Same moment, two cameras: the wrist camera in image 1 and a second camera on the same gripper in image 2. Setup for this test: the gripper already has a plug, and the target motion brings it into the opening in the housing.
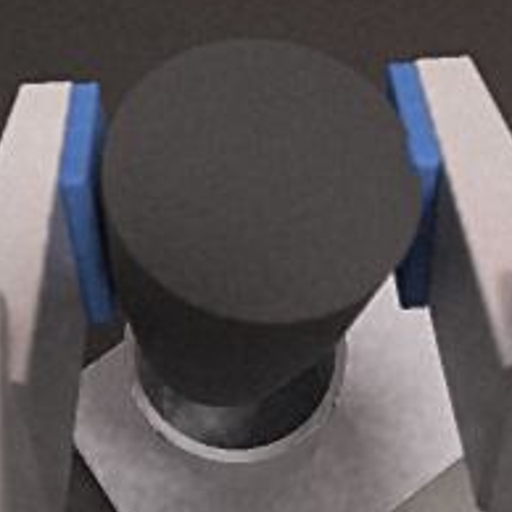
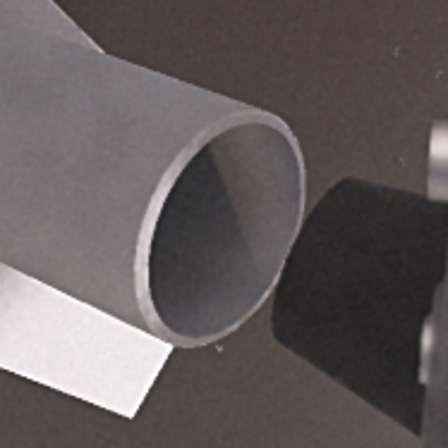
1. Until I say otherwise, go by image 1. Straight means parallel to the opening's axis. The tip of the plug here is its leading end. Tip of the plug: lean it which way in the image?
Right
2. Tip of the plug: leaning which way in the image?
Left
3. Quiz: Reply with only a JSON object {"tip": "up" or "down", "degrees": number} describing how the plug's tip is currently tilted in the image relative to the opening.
{"tip": "down", "degrees": 6}
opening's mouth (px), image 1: (233, 345)
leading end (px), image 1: (219, 323)
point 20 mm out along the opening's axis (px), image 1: (227, 306)
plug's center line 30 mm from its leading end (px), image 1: (251, 209)
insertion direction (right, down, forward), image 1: [0.11, 0.40, 0.91]
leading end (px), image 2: (320, 261)
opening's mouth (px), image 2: (231, 232)
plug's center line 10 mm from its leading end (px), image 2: (406, 299)
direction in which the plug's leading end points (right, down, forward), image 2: [-0.90, -0.40, 0.18]
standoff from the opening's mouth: 11.9 mm
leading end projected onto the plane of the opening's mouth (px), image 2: (230, 223)
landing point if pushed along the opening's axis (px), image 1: (224, 346)
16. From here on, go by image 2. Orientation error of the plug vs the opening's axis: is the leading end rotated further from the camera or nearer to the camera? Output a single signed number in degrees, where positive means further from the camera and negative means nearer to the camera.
-10
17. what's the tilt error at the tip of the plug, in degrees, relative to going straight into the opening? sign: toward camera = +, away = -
+10°
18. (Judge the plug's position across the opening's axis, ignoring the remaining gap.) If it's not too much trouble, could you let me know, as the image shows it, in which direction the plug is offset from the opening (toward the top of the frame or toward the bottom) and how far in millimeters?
Toward the top of the frame, 0.8 mm
